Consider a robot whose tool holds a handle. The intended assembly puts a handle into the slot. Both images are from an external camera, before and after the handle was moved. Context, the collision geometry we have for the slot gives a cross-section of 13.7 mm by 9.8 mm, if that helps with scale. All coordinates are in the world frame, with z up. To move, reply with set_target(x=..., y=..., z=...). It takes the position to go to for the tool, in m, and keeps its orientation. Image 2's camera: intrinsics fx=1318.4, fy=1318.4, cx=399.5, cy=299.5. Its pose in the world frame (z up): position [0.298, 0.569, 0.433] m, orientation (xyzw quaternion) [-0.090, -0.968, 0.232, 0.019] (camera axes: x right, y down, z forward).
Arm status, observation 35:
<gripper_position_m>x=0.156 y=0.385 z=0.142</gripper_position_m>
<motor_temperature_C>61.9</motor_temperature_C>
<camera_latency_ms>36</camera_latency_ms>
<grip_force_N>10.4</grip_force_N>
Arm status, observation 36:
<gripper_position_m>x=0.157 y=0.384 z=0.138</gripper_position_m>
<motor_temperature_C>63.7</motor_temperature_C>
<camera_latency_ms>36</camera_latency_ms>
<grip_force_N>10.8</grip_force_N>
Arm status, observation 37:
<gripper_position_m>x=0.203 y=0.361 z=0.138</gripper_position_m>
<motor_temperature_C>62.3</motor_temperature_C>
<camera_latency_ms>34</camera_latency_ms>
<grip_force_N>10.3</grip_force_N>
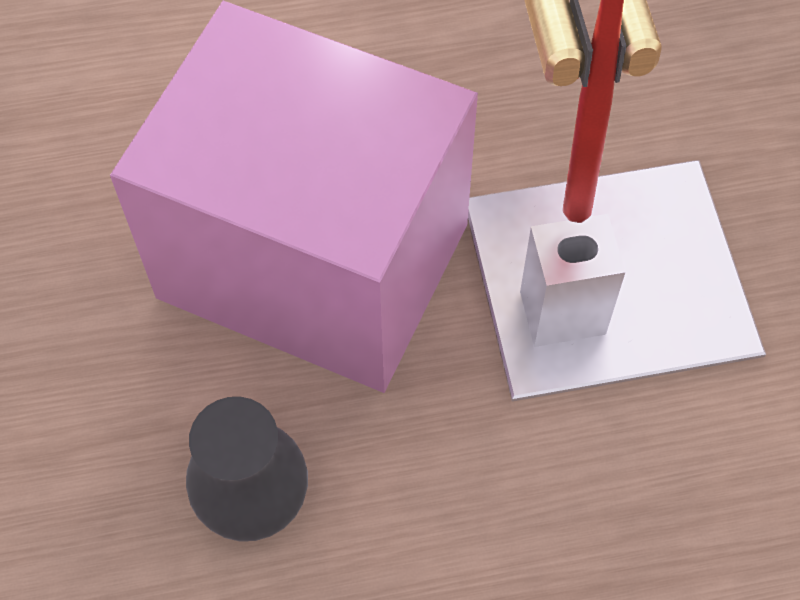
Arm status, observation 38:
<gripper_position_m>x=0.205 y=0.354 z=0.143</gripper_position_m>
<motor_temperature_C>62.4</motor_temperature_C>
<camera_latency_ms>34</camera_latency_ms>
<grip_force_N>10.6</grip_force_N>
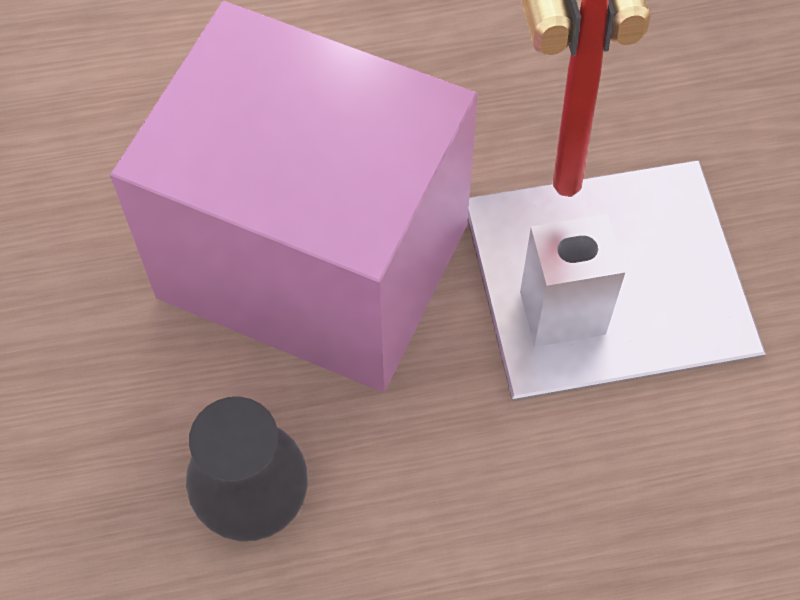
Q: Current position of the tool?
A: x=0.205 y=0.354 z=0.143
